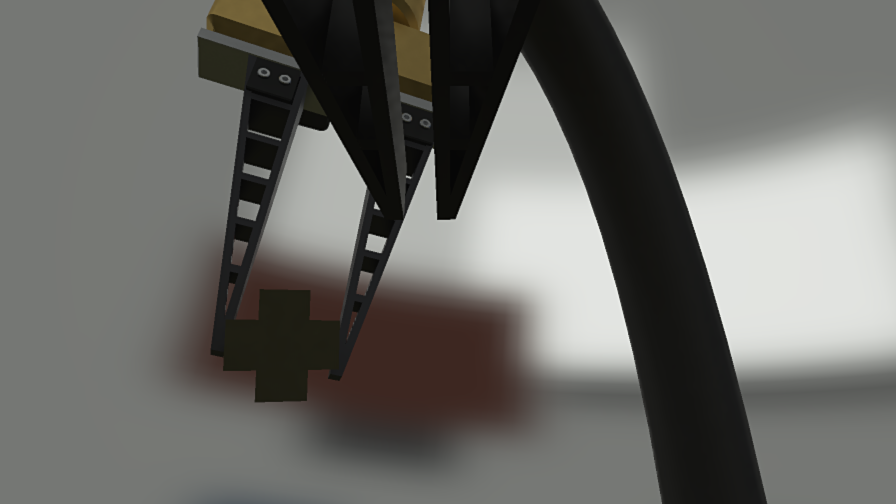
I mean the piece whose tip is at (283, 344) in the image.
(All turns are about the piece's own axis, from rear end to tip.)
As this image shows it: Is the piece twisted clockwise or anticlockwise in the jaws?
anticlockwise
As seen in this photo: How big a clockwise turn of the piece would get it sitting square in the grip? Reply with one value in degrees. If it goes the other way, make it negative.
12.4
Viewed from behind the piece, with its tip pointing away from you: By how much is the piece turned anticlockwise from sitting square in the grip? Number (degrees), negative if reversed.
-12.4
